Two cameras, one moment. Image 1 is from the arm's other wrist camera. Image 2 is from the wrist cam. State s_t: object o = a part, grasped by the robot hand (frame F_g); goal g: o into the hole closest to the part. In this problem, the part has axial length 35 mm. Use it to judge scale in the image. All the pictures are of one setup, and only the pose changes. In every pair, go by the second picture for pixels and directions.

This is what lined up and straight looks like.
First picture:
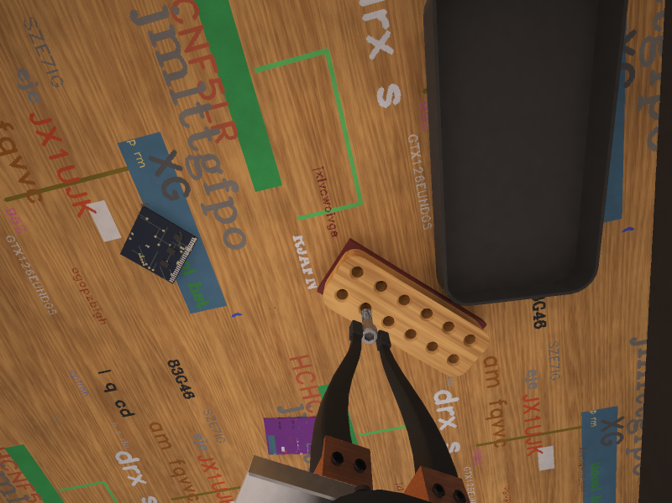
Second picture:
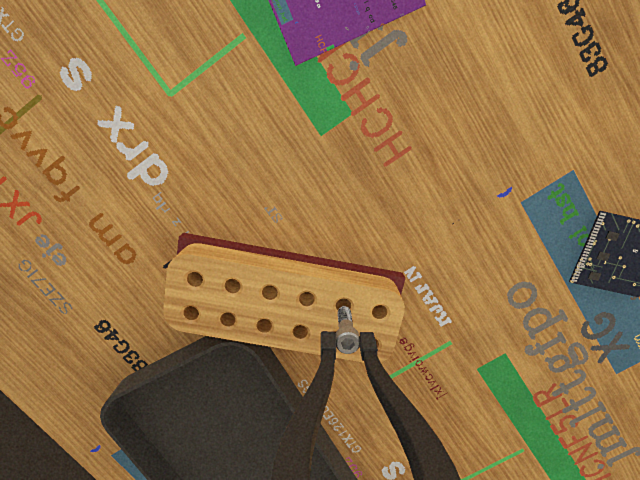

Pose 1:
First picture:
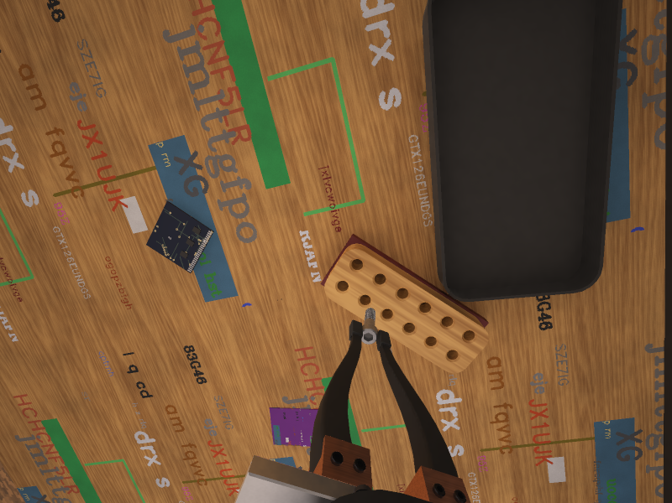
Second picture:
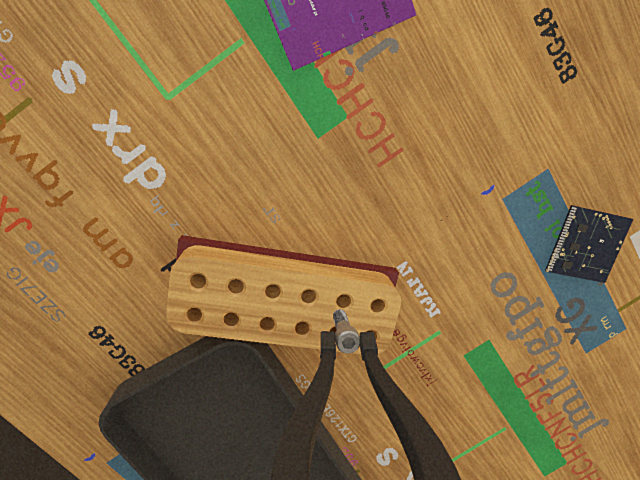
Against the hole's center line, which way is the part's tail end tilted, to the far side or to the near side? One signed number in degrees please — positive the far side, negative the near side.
-4

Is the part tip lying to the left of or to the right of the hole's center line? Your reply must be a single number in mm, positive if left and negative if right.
+5.0

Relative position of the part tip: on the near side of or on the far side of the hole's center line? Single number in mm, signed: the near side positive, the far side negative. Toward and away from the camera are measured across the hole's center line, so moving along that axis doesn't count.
+1.8

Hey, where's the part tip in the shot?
(339, 315)

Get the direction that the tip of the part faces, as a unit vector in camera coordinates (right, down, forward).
[-0.09, -0.22, 0.97]

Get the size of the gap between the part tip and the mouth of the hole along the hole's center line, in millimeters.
17.3 mm

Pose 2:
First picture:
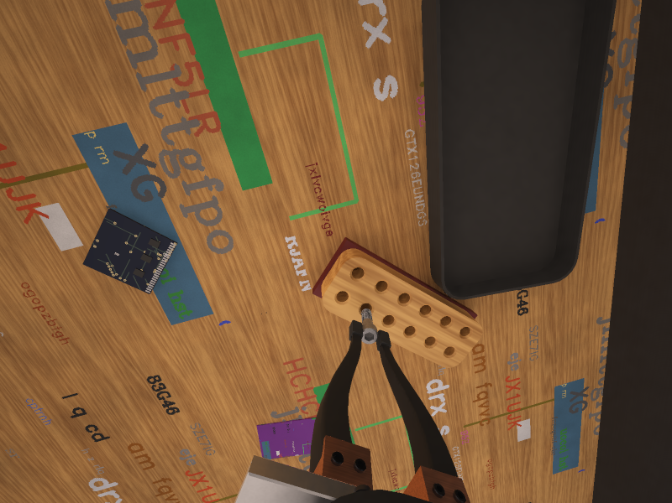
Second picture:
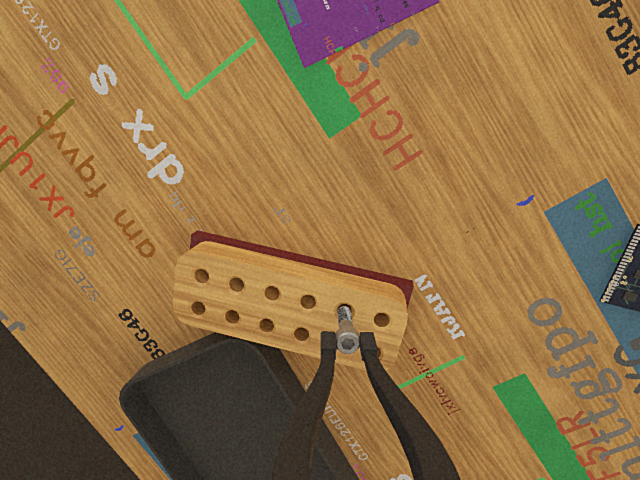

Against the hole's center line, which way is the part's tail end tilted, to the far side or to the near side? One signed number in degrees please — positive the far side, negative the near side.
-2

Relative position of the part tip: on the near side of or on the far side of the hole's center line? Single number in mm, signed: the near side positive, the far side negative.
+1.4

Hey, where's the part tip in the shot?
(344, 312)

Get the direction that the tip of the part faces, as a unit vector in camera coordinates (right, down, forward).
[0.00, -0.29, 0.96]

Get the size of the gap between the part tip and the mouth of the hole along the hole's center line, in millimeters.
2.8 mm

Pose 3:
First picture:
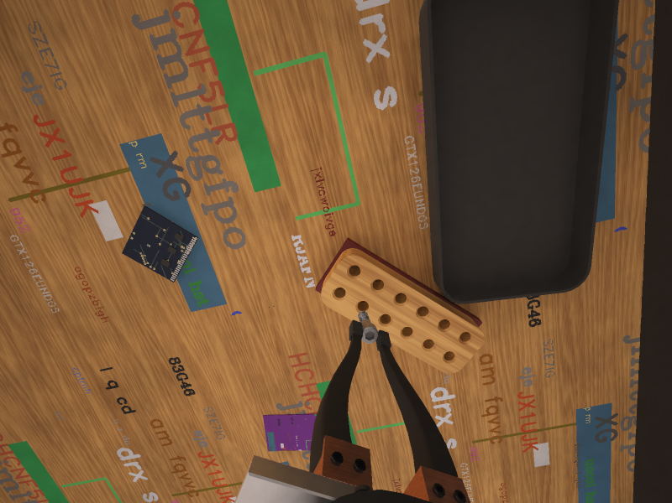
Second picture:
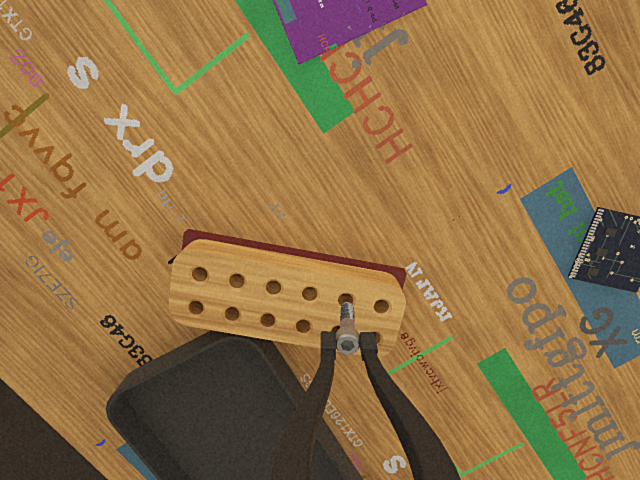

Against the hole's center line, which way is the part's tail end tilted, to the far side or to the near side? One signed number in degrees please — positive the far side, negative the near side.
+6

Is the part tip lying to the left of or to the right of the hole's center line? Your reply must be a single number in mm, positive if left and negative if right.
-0.3

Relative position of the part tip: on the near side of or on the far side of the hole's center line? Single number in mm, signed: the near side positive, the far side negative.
+1.6

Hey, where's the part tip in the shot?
(347, 307)

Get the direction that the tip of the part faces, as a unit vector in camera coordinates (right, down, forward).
[0.06, -0.39, 0.92]

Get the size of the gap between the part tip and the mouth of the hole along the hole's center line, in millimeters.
12.0 mm

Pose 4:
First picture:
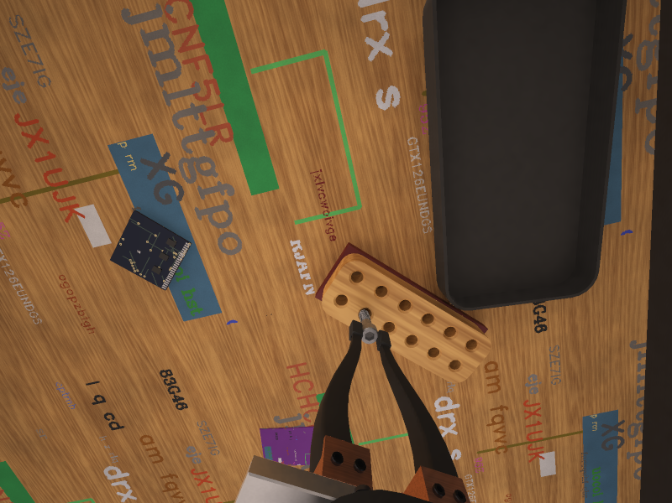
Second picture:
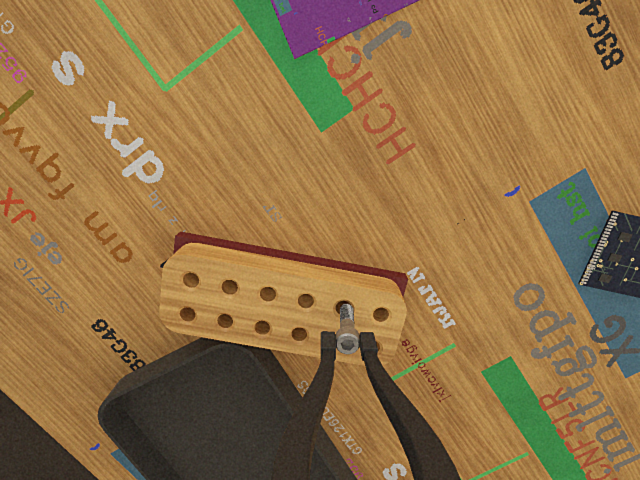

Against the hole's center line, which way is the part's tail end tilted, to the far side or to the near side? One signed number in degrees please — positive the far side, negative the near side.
+2

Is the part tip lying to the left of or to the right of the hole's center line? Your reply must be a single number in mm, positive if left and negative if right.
-1.7

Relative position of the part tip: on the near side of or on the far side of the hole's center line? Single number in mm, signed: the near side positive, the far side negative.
-0.2

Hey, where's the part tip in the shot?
(346, 309)

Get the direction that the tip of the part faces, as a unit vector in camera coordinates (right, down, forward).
[0.05, -0.35, 0.94]

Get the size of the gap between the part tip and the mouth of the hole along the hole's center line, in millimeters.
0.3 mm
